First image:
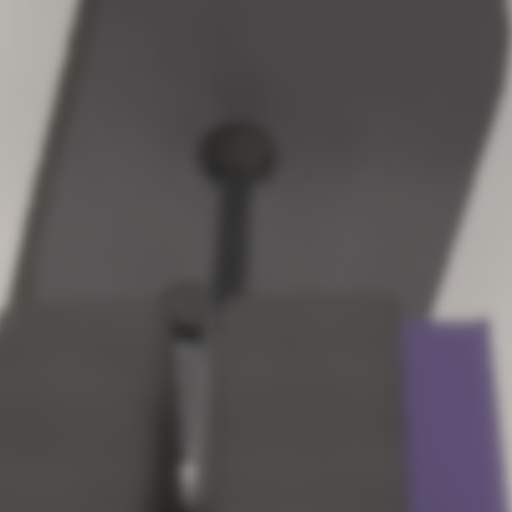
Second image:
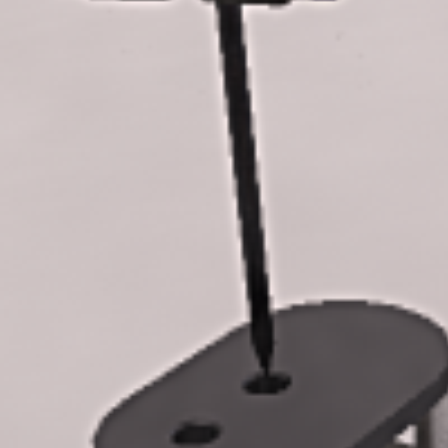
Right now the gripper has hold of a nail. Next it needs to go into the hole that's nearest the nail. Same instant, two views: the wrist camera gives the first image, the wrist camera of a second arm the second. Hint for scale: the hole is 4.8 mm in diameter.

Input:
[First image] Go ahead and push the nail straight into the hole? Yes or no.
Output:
Yes. It's lined up and straight, so guide it straight in.
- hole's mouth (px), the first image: (237,160)
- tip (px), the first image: (238,165)
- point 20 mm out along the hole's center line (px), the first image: (224,297)
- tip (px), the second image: (266,375)
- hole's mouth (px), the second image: (266,382)
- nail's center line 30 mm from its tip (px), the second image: (238,100)
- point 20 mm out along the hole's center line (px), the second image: (247,208)
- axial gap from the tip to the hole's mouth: 1 mm
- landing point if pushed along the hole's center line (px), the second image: (267,382)
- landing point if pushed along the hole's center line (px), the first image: (238,160)
